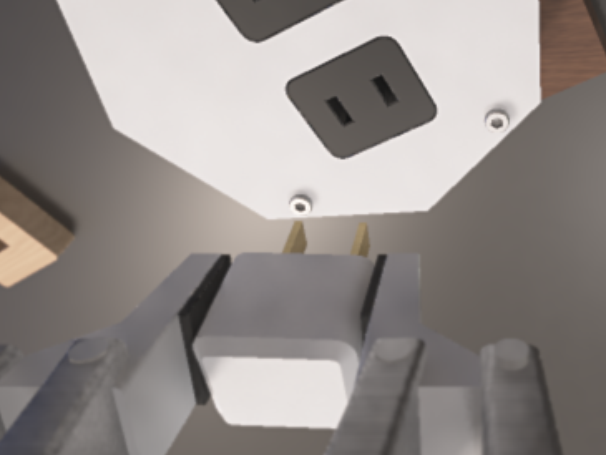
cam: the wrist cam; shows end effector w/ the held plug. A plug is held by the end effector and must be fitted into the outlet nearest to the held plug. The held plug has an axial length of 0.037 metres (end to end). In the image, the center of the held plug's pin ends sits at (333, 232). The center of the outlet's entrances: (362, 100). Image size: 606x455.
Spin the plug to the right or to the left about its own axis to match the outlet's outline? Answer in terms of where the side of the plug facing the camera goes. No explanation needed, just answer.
Left
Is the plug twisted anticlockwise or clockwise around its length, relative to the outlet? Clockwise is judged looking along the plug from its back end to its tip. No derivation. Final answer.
Clockwise
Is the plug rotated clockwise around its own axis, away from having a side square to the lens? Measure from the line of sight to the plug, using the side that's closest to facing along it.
No
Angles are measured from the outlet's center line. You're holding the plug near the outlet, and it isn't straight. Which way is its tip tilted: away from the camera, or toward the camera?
toward
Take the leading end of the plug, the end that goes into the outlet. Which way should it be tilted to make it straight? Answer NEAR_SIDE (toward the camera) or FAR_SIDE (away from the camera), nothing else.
FAR_SIDE
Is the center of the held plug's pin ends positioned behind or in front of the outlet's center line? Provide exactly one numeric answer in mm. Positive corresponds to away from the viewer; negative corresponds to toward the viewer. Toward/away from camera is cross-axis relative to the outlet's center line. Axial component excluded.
8.4
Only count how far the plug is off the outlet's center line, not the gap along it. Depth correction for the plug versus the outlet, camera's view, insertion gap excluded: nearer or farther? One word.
nearer
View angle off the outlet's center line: 30 degrees
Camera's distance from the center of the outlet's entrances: 16.3 cm
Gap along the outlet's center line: 38.7 mm
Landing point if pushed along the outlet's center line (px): (362, 131)
